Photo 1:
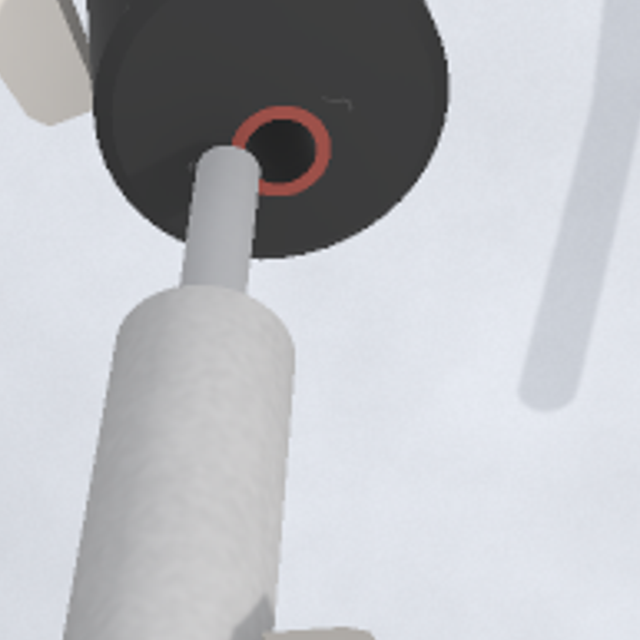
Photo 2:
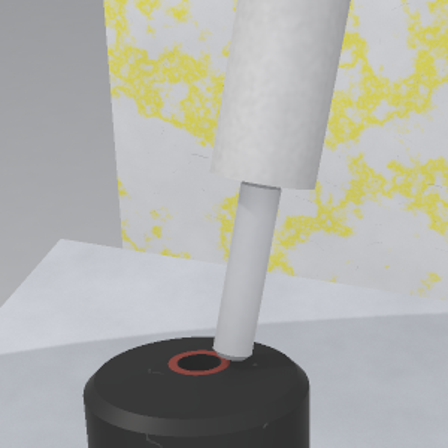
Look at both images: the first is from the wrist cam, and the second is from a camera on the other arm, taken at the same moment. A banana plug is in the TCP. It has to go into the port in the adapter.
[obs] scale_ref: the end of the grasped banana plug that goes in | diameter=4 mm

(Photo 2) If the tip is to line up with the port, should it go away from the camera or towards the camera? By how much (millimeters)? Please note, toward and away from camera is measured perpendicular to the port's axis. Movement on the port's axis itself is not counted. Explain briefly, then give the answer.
Photo 2: tip at (231, 356), port at (199, 362)
Photo 1: tip at (229, 165), port at (280, 151)
Let g be the gap along the axis, d the offset away from photo 2's camera, and s the offset to the right in photo 2
s ≈ 3.3 mm
In photo 2 it looks 0.5 mm out along the axis: 0.92 g + 0.39 d - 0.01 s = 0.5
In photo 1 it looks 0.1 mm out along the axis: 0.46 g + 0.88 d + 0.09 s = 0.1
Solving: g = 0.9 mm, d = -0.7 mm
So: away, 0.7 mm
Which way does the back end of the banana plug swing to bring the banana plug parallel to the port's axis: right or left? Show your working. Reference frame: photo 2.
Tip at (231, 356)
30 mm back along its center line: (284, 52)
If it were straight, that would be at (220, 49)
The difference has a component of 65.9 px right
At about 10.92 px/mm, that's 65.9 / 10.92 = 6.0 mm
Its back end leans asin(6.0 / 30) = 12° that way, so its tip points left
So: left
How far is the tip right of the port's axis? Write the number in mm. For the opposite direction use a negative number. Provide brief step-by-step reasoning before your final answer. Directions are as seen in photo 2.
Tip at (231, 356), port at (199, 362)
Gap along the axis ≈ 0.8 mm
Pushed straight in, it lands at (231, 363)
Its miss has a component of 32.4 px right
Scale that way ≈ 9.77 px/mm
Offset = 32.4 / 9.77 = 3.3 mm
So: 3.3
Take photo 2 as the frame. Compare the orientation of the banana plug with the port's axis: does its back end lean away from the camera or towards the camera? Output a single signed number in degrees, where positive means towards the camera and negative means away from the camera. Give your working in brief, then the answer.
If it were straight, the banana plug would be seen about 67° from end-on
It's seen about 74° from end-on
Its back end leans 74 - 67 = 7° away from the camera, so its tip points towards the camera
So: -7
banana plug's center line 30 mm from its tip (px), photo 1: (185, 505)
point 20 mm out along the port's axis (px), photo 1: (318, 314)
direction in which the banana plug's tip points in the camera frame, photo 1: [0.12, -0.67, 0.73]
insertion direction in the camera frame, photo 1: [-0.03, -0.55, 0.84]
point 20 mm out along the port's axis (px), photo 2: (189, 169)
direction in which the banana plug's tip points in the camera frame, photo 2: [-0.15, 0.96, 0.25]
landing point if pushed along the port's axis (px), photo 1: (227, 159)
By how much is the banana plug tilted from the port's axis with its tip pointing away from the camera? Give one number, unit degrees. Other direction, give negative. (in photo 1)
-8
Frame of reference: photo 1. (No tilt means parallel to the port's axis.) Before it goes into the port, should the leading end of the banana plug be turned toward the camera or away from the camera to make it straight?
away
